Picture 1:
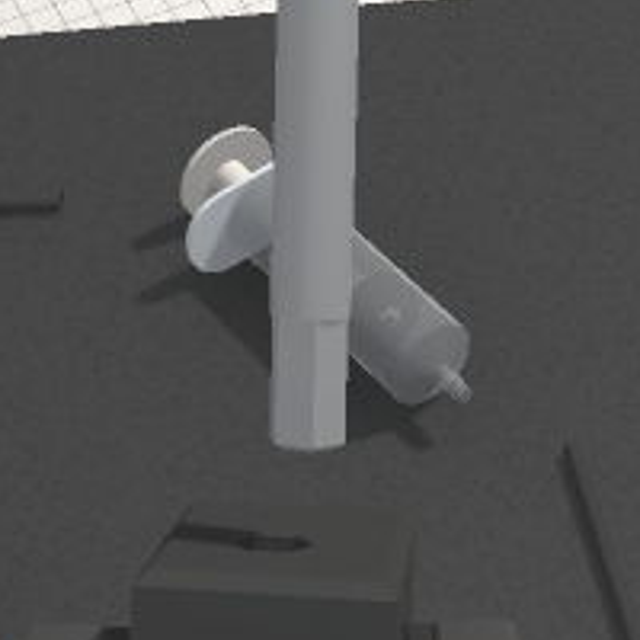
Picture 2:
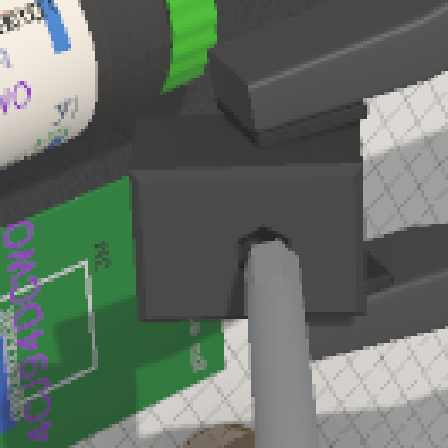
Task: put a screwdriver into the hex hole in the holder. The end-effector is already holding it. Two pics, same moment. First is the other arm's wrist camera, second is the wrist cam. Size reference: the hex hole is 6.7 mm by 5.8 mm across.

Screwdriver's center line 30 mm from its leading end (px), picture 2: (282, 392)
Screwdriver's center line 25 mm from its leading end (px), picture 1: (315, 116)
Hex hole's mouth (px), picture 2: (264, 254)
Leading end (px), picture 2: (271, 262)
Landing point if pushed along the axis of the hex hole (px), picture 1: (303, 546)
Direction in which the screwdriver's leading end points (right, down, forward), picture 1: [-0.03, 1.00, 0.06]
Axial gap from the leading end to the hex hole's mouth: 7.8 mm
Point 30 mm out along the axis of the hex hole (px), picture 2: (262, 377)

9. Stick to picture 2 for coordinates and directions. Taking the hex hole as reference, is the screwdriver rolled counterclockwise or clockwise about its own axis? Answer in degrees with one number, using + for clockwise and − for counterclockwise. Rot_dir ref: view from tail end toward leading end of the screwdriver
16

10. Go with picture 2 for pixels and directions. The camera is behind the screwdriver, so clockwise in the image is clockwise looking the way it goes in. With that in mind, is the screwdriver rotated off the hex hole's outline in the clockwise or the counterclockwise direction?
It's rotated off in the clockwise direction.
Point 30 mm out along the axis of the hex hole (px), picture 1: (285, 150)

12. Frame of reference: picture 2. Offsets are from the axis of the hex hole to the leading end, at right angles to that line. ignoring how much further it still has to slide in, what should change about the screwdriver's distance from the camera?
make it farther

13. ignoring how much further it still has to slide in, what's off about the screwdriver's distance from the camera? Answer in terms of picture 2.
it's too close
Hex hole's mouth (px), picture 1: (270, 541)
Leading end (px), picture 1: (306, 444)

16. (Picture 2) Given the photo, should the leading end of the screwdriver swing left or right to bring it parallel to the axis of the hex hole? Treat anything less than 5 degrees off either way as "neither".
neither

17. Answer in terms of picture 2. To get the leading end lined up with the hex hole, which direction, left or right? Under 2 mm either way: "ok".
ok

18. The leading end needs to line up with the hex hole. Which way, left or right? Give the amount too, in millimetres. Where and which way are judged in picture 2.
Left, 0.8 mm
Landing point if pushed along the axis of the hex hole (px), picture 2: (271, 233)

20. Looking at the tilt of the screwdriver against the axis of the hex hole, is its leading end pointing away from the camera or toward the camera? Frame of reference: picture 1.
Away

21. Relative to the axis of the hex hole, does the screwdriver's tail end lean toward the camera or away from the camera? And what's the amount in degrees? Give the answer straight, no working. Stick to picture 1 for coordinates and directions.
Toward, 2 degrees
